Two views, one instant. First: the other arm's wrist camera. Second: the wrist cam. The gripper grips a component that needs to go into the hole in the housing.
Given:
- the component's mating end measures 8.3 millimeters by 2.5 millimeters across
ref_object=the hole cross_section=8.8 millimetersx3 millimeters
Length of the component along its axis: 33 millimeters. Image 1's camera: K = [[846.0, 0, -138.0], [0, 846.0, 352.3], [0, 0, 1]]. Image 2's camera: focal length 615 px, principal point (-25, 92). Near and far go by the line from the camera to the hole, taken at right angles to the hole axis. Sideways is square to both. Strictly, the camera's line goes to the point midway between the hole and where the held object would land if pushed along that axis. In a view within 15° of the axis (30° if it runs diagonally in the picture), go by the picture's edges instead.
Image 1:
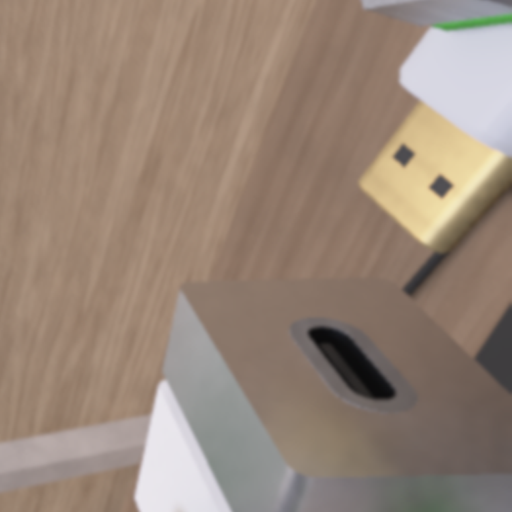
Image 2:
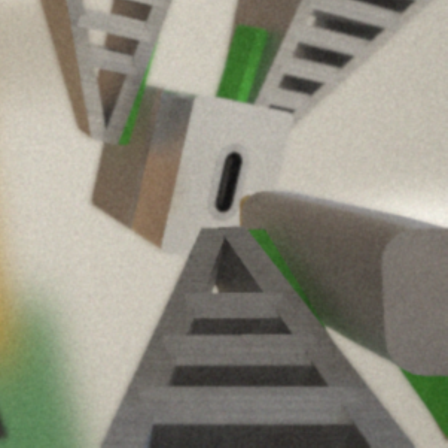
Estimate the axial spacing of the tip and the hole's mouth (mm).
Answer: 8.7 mm
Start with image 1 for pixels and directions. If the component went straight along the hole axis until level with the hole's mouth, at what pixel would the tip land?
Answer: (359, 328)
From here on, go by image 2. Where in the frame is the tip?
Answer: (249, 228)
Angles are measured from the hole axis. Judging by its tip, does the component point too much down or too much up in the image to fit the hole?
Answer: down
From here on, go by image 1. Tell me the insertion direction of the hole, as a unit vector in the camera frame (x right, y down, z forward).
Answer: [0.03, 0.82, 0.57]
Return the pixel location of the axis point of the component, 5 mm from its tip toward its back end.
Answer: (455, 150)
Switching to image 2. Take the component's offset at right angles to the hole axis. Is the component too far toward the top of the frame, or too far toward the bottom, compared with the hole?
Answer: Too far toward the bottom
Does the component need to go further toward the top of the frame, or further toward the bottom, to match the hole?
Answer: Further toward the top
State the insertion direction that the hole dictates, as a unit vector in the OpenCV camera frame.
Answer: [-0.26, -0.11, 0.96]
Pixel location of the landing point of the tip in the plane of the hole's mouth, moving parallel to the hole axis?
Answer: (206, 207)
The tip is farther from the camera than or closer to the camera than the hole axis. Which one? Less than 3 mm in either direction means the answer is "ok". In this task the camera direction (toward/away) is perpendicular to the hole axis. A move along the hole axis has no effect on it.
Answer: ok
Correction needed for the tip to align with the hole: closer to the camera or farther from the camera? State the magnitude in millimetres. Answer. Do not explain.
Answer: Farther, 1.7 mm
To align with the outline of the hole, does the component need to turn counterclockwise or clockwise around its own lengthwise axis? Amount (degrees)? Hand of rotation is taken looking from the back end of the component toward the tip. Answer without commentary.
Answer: Clockwise, 12°
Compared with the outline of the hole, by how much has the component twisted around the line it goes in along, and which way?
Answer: Anticlockwise, 12°.
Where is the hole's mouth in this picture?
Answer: (228, 182)
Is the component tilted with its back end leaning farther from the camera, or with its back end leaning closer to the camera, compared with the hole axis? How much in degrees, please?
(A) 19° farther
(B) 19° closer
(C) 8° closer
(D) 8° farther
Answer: B
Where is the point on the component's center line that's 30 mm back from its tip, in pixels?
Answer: (412, 292)
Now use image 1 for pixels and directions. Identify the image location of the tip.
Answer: (400, 216)
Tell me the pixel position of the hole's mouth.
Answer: (349, 361)
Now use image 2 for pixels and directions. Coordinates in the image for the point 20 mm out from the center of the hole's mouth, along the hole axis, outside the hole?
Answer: (348, 228)
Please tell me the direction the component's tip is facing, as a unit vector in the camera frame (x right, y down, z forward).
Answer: [0.03, 0.06, 1.00]
